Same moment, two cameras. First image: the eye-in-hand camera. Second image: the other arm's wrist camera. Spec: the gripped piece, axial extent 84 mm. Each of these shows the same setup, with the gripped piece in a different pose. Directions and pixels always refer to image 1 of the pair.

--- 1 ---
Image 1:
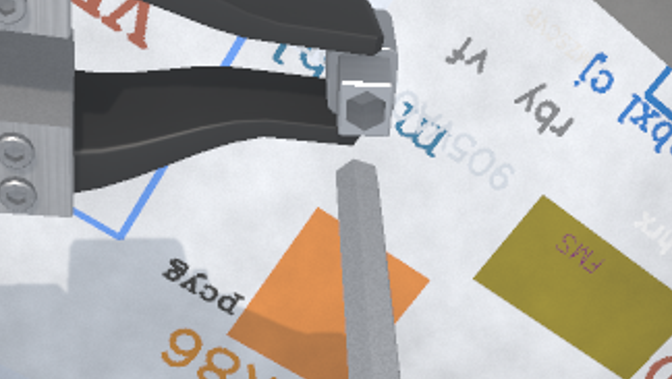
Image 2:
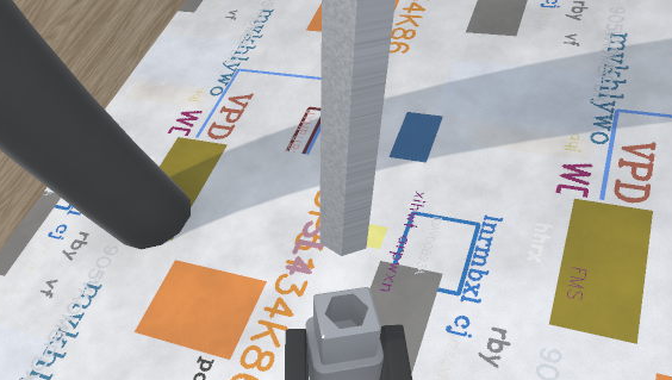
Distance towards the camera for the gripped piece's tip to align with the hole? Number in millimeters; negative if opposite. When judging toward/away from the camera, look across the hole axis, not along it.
-2.3
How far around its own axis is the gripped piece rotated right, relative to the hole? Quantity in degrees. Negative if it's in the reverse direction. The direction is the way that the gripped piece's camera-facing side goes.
-12
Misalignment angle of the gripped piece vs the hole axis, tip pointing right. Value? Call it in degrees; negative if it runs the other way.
0
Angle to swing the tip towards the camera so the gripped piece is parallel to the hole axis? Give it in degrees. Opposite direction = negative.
0
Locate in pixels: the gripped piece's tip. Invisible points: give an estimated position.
(357, 176)
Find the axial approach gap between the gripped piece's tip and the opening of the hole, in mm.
22.1

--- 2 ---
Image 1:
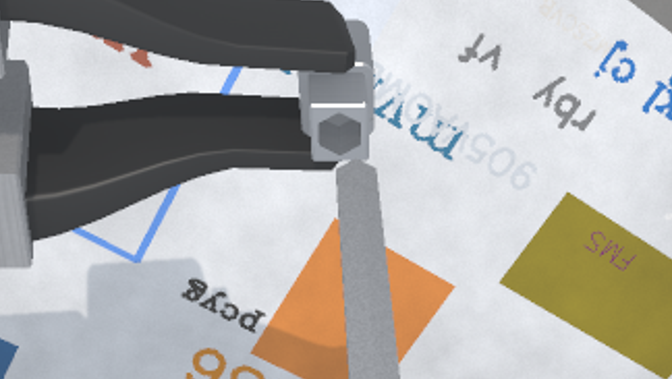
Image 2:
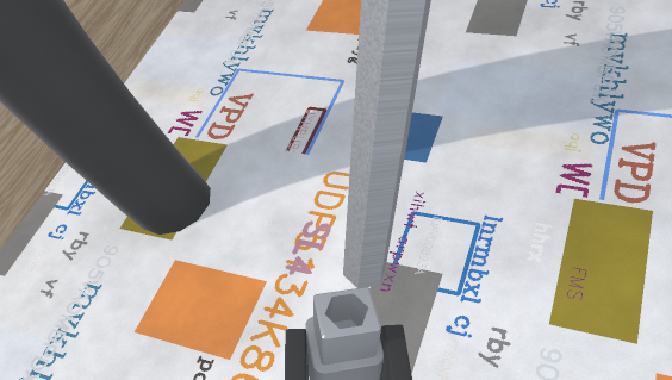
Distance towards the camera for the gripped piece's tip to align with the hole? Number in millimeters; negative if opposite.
3.1
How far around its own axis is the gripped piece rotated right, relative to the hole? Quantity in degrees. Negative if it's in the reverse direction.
0
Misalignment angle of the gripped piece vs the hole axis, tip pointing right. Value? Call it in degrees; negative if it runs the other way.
0
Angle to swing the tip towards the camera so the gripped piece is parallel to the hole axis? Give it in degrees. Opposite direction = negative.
0
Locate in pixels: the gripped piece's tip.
(356, 176)
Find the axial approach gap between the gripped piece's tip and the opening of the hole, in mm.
7.0

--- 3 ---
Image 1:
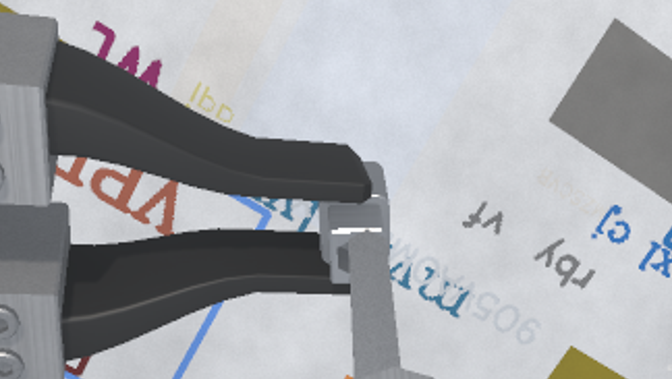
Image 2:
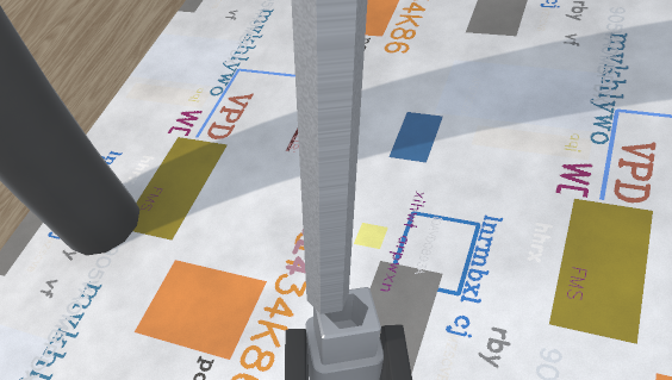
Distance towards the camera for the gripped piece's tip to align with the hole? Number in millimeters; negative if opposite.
-2.8
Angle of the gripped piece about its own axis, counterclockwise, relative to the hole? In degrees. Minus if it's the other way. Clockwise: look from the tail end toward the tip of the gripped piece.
0
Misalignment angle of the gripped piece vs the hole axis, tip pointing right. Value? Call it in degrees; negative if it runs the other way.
1
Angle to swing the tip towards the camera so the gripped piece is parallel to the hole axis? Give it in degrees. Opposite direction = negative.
1
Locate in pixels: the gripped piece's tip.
(367, 247)
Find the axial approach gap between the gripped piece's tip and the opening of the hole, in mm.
2.2

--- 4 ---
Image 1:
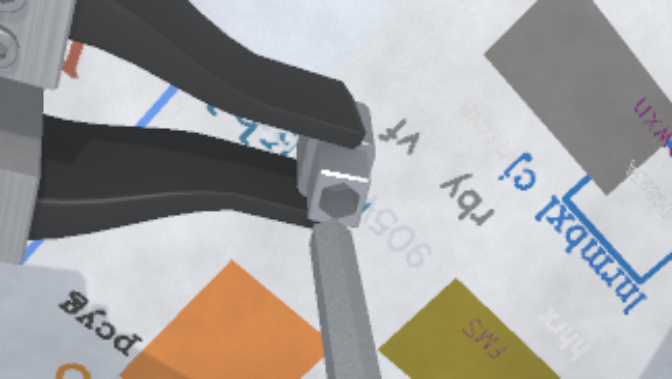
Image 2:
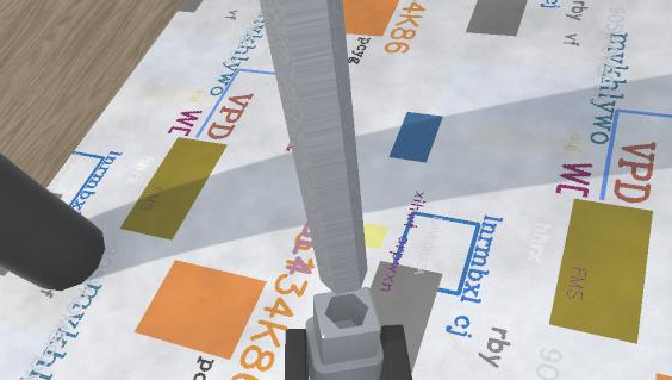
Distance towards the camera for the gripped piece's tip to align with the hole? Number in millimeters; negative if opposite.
-2.1
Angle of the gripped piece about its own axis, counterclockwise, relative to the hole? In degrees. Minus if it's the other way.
0
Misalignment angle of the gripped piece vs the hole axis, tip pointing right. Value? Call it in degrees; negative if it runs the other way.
-3
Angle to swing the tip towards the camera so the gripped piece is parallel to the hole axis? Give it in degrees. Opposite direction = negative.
7
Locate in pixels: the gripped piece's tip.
(330, 236)
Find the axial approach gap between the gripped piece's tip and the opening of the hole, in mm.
13.1
